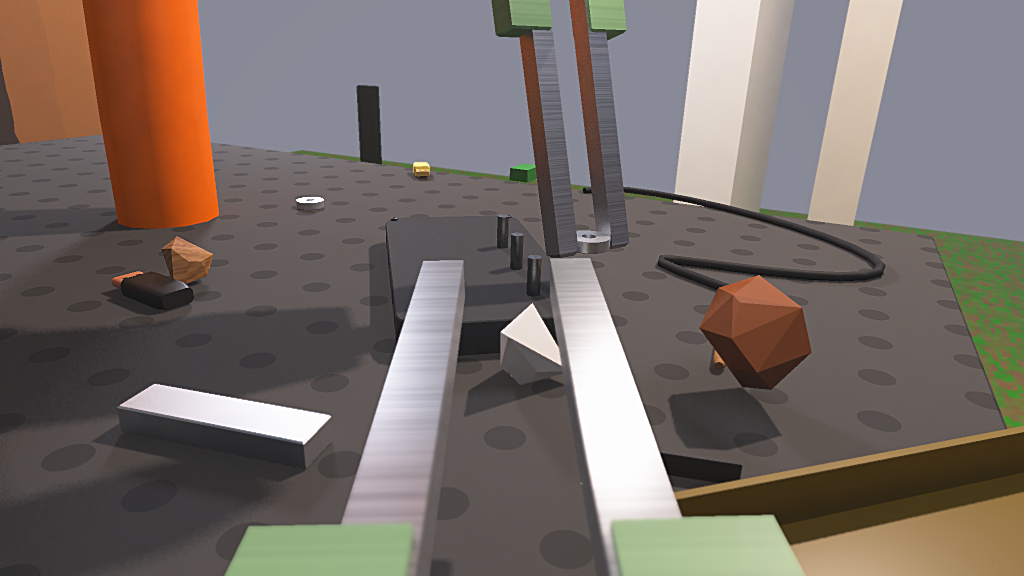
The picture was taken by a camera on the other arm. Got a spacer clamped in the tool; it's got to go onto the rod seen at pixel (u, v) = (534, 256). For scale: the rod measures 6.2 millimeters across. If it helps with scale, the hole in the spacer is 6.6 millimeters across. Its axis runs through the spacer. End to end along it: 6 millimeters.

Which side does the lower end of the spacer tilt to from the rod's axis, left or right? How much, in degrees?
0°
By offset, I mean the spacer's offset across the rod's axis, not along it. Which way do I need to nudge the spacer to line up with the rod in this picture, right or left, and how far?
Left, 23.8 mm
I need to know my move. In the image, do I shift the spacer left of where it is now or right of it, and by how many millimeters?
Left of it, 23.8 mm
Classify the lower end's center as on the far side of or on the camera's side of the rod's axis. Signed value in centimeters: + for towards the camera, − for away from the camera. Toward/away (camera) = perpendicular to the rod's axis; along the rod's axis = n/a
-1.79
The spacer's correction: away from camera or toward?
Toward the camera.
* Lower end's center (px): [588, 247]
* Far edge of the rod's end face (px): [535, 254]
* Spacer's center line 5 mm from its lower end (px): [588, 237]
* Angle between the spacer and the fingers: 17°
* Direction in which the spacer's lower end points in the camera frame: [-0.03, 0.94, 0.35]
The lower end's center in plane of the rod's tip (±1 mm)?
Yes
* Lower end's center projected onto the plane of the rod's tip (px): [588, 248]
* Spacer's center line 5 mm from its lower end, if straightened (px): [588, 237]
